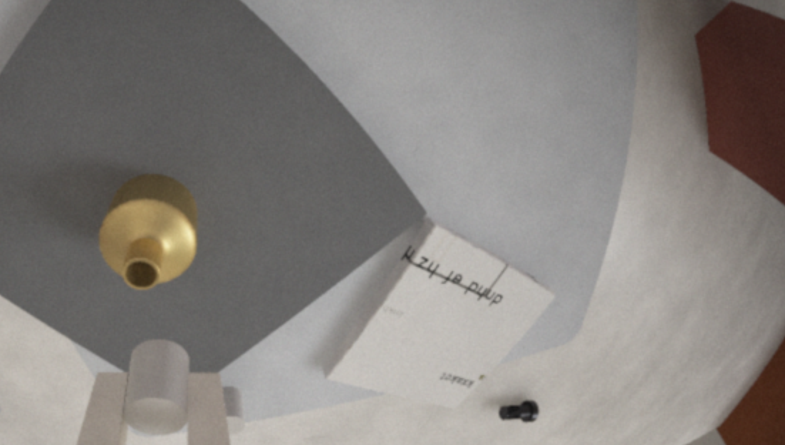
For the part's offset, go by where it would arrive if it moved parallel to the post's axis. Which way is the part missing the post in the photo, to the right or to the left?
It's missing it to the right.

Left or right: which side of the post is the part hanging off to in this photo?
right

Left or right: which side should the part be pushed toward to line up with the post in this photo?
left

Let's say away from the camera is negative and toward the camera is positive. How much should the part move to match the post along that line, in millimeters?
+15.2 mm

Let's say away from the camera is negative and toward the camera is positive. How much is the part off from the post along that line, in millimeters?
-15.2 mm
